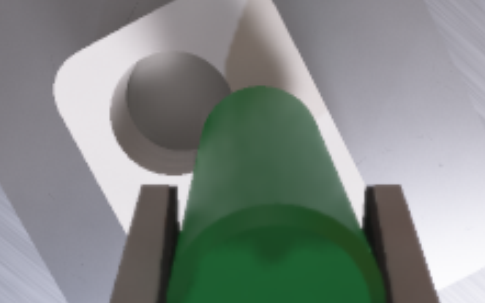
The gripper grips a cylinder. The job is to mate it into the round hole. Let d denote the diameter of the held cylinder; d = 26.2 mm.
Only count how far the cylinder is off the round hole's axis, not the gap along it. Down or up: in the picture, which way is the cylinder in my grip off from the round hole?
down
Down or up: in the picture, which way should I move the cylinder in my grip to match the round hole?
up
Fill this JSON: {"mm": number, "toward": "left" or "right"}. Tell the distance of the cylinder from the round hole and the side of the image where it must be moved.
{"mm": 20.1, "toward": "left"}
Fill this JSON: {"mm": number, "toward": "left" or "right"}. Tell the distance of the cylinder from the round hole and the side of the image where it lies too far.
{"mm": 20.1, "toward": "right"}
